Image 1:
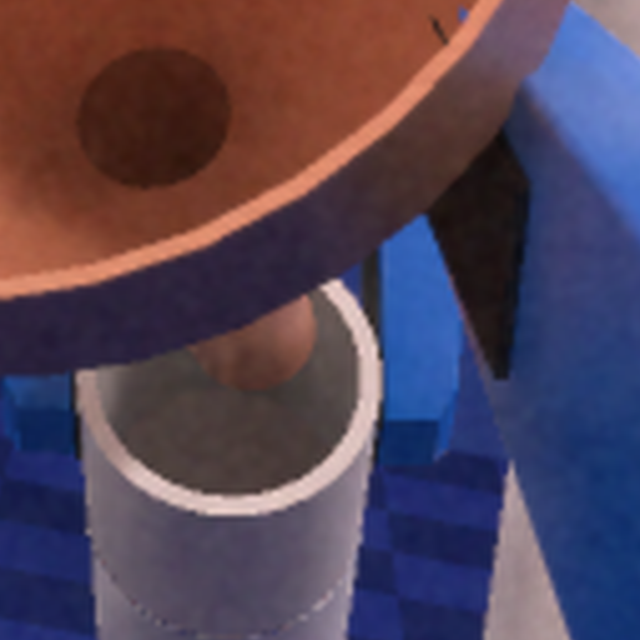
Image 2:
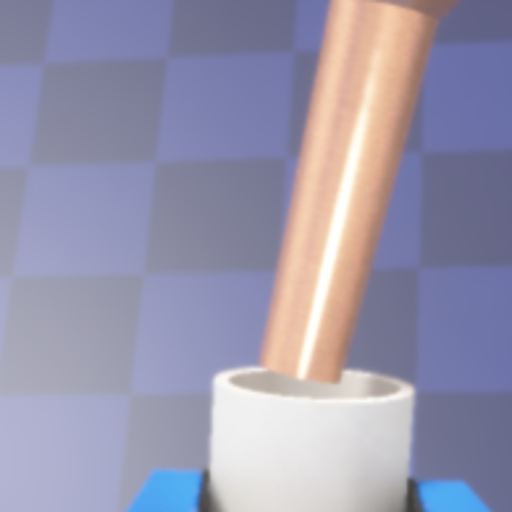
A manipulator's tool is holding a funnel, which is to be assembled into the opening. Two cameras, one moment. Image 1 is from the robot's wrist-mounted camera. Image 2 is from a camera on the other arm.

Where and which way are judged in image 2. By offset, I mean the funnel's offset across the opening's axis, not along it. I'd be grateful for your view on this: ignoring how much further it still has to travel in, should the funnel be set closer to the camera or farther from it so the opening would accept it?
farther

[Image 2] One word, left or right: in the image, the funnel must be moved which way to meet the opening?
right

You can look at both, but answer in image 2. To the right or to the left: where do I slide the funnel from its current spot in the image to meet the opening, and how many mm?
To the right, 1.6 mm

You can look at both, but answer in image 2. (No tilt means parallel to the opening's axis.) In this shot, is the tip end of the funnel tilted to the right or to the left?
It's tilted to the left.

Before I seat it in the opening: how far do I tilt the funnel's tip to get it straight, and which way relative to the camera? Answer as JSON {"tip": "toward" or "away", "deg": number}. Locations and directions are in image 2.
{"tip": "away", "deg": 3}
